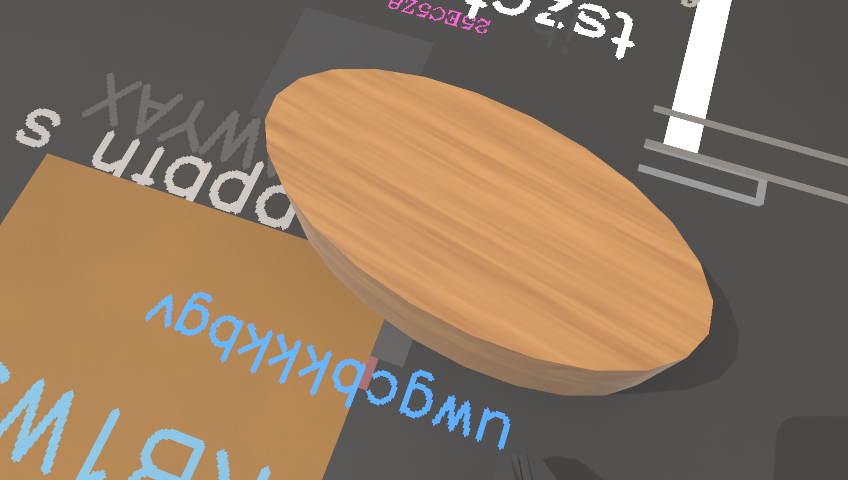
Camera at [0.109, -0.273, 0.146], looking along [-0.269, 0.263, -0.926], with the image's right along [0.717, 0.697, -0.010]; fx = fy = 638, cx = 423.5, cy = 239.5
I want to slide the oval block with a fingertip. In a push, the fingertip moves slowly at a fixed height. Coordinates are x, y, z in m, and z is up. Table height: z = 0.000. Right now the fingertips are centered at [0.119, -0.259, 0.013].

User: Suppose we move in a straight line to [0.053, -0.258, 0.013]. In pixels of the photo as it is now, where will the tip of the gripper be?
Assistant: [299, 255]

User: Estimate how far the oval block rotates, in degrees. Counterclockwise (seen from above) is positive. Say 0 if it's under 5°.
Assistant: 0
